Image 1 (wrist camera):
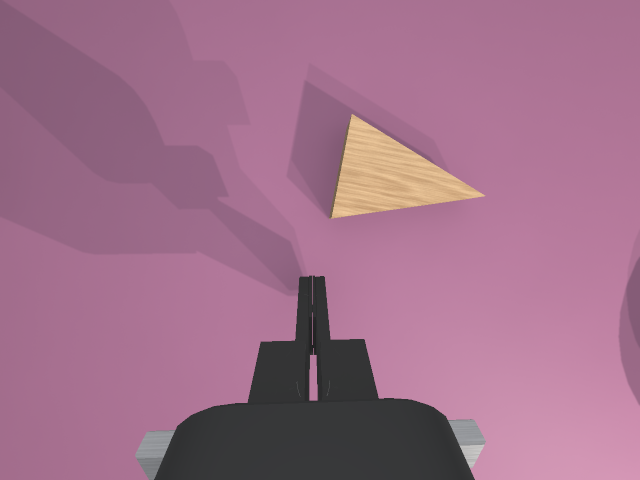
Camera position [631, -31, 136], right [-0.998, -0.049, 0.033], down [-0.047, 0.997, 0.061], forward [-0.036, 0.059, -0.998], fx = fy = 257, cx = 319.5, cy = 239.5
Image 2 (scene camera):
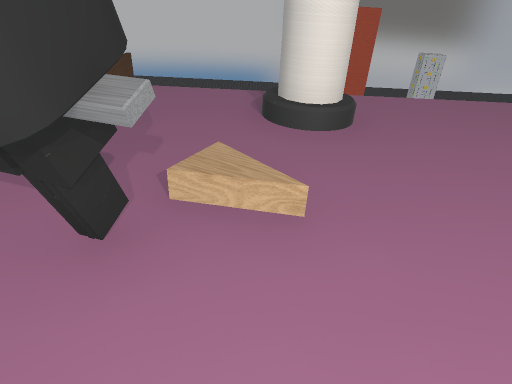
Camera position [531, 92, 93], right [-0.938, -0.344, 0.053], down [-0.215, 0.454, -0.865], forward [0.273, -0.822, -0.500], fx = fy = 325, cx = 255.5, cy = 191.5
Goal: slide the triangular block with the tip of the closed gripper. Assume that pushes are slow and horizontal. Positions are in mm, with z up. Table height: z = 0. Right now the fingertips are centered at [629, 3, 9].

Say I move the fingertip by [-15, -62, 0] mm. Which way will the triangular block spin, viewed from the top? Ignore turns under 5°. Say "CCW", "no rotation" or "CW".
CW
